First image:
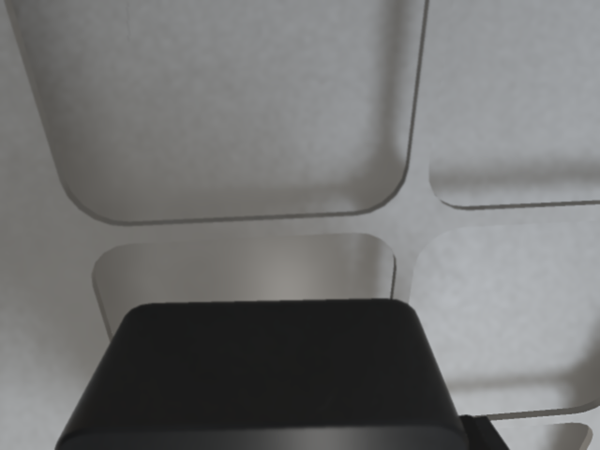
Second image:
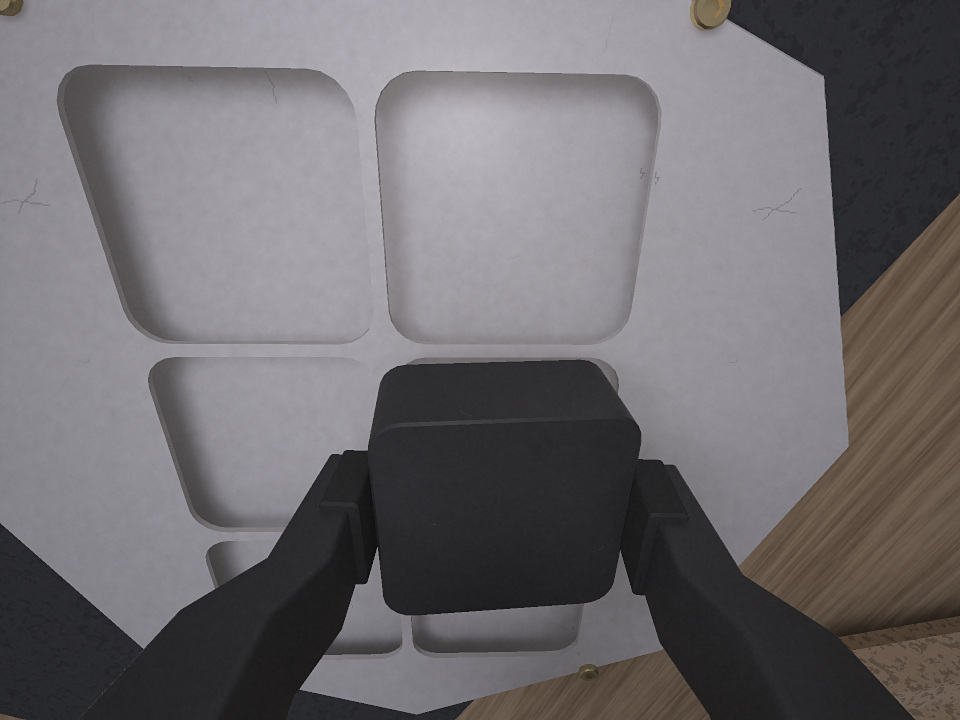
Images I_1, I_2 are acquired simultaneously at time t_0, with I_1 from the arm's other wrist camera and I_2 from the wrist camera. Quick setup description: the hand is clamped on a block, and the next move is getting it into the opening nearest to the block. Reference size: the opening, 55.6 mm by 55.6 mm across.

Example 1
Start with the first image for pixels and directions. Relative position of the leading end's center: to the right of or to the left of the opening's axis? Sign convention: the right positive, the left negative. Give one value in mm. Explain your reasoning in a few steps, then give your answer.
Leading end at [275, 402], opening at [254, 354]
Gap along the axis ≈ 7.9 mm
Pushed straight in, it lands at [274, 370]
Its miss has a component of 19.8 px to the right
Scale that way ≈ 4.79 px/mm
Offset = 19.8 / 4.79 = 4.1 mm
Final answer: 4.1
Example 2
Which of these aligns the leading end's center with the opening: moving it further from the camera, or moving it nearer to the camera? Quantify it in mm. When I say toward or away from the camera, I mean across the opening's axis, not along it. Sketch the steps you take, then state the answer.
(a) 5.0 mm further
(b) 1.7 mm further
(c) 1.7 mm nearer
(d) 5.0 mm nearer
The first image: leading end at [275, 402], opening at [254, 354]
The second image: leading end at [491, 454], opening at [504, 451]
Let g be the gap along the axis, d the offset away from the first image's camera, and s the offset to the right in the first image
s ≈ 4.1 mm
In the first image it looks 9.1 mm out along the axis: 0.72 g + 0.7 d - 0.02 s = 9.1
In the second image it looks 0.3 mm out along the axis: 0.61 g - 0.78 d - 0.14 s = 0.3
Solving: g = 7.9 mm, d = 5.0 mm
Final answer: d
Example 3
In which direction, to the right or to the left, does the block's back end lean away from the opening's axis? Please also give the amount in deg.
4° left
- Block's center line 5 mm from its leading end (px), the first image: [274, 425]
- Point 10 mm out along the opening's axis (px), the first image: [253, 394]
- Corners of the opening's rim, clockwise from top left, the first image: [80, 246], [401, 230], [376, 429], [143, 449]
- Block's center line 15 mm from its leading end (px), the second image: [499, 497]
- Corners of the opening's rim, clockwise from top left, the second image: [391, 357], [623, 357], [596, 528], [404, 530]
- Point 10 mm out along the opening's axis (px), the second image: [507, 476]
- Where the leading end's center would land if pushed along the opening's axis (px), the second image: [490, 435]
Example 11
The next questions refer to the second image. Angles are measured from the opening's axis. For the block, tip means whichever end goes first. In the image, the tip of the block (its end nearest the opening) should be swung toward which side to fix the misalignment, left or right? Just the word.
right
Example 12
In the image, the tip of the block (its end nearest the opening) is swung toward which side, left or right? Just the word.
left
